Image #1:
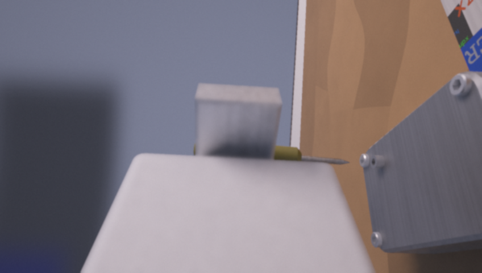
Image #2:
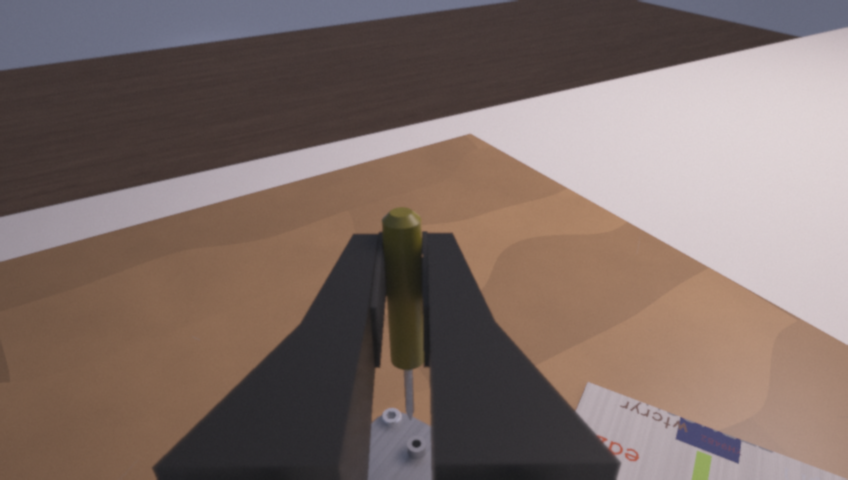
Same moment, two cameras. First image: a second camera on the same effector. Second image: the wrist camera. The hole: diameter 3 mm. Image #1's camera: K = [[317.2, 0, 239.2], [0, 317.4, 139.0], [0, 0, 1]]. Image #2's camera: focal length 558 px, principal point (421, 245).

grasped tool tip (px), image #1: (349, 162)
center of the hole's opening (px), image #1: (373, 161)
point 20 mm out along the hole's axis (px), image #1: (327, 160)
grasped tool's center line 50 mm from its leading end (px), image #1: (234, 152)
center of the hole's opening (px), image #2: (416, 443)
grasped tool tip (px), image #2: (410, 420)
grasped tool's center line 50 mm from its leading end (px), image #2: (403, 274)
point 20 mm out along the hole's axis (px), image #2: (415, 399)
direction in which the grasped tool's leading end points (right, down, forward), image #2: [0.02, 0.88, 0.48]
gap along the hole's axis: 9.6 mm
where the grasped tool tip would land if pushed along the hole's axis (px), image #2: (411, 440)
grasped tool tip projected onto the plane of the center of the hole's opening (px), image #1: (371, 163)
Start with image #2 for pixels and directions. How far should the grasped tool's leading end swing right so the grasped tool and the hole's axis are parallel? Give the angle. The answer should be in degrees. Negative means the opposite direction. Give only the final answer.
0
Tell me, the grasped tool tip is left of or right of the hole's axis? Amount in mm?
left, 1.6 mm
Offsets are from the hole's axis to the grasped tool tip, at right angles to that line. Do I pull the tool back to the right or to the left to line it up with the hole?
right
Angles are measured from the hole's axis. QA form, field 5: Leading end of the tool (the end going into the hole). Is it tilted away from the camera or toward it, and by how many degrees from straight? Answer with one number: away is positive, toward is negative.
-6°
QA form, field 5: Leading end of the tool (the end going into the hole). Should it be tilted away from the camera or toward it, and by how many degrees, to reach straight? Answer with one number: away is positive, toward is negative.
6°
